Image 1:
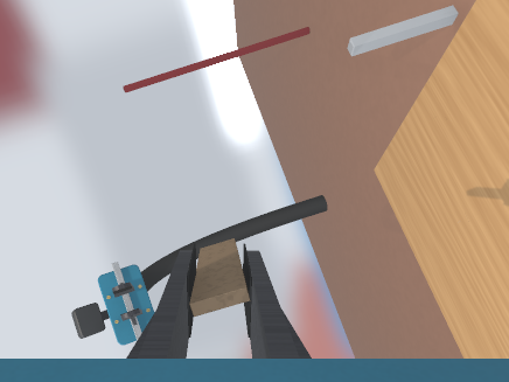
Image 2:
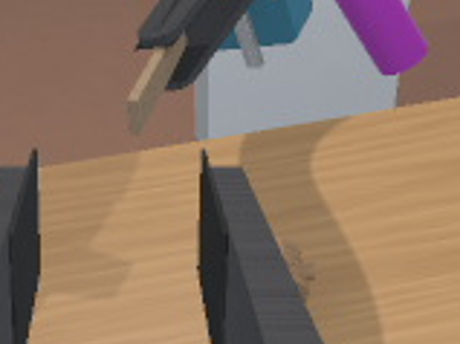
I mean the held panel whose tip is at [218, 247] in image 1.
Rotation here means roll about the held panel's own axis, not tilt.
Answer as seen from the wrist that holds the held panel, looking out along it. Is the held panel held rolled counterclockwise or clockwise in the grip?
counterclockwise

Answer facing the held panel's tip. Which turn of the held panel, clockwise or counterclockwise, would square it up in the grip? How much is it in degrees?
counterclockwise, 17°
